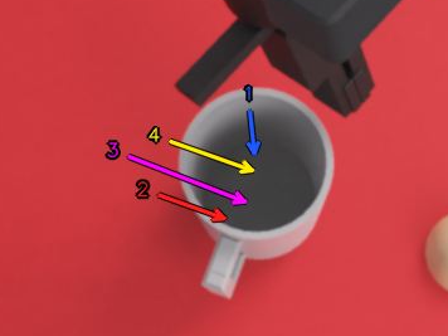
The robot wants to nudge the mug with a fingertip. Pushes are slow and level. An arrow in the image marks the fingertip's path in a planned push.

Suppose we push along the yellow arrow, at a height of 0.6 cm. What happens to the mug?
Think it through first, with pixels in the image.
The push goes from (170, 141) to (252, 170).
In the image, it goes mostly right.
The center of mass is at (254, 194). Projected to the push's height, it's at (255, 205).
The push's line passes above the center of mass.
Pushing right, above the center of mass, turns it clockwise.
Answer: It slides, and turns clockwise by about 20° (seen from above).
